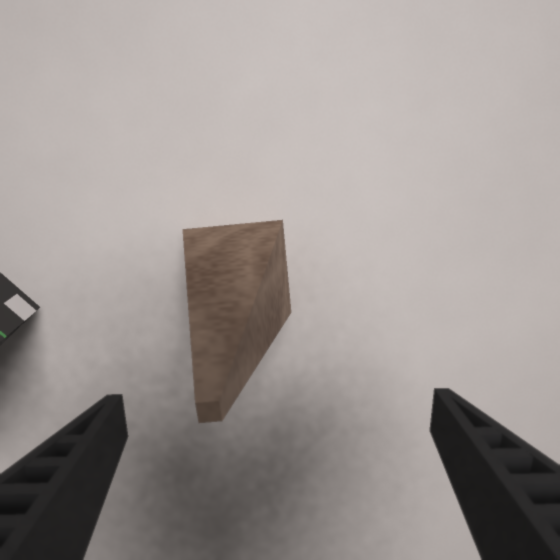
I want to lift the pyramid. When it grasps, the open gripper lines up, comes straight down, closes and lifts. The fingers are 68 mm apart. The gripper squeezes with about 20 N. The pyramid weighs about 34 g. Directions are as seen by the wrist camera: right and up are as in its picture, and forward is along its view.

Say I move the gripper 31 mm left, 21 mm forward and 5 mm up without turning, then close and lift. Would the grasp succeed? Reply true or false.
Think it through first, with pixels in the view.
Open fingertips: [34, 372] and [290, 367]
Their height above the table: 72 mm
Way in: clear.
The fingers overlap it by 24 mm from their tips.
Width at the pads: 16 mm
Once gripped, the pads press on it about 10° from head-on.
Weight: about 34 g
Center of mass: [233, 297], 2 mm horizontally from the middle of where it's gripped
The pads can hold that.
Answer: true

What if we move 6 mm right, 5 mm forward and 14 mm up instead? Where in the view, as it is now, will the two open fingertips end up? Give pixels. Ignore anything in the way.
[157, 346] and [448, 341]

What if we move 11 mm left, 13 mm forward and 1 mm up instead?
[100, 398] and [372, 393]
